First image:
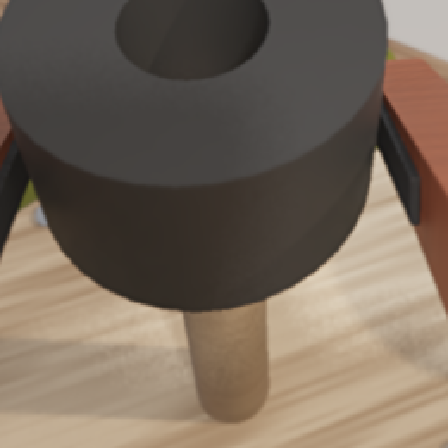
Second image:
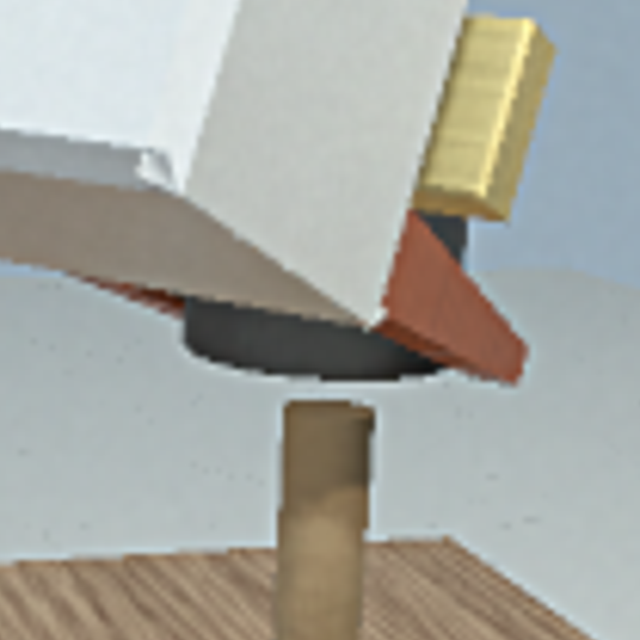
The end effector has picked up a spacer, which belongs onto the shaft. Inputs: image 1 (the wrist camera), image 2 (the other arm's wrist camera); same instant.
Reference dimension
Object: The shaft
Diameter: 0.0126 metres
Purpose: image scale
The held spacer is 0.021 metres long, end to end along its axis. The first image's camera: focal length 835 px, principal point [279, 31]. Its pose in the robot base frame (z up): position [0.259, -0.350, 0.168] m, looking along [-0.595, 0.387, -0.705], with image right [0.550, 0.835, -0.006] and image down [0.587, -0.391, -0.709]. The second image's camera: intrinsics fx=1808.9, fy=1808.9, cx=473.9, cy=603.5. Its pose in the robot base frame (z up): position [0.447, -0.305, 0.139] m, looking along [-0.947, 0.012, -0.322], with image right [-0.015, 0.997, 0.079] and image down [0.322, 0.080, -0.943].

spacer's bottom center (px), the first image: [207, 159]
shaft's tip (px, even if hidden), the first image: [210, 180]
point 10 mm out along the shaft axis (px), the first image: [205, 129]
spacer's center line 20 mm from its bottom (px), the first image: [193, 32]
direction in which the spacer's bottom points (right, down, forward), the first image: [0.01, 0.71, 0.70]
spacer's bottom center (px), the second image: [320, 351]
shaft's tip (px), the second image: [329, 409]
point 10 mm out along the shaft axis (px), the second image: [333, 336]
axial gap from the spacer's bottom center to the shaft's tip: 8.4 mm
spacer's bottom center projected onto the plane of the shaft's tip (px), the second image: [317, 412]
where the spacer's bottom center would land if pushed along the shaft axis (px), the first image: [212, 201]
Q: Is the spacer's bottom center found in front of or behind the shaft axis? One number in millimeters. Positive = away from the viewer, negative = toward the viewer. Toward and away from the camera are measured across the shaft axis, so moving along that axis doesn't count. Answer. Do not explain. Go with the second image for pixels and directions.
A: -2.5
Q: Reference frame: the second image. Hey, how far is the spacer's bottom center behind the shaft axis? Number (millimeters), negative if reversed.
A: -2.5
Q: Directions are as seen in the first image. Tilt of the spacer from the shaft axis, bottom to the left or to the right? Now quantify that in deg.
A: 0.0 degrees
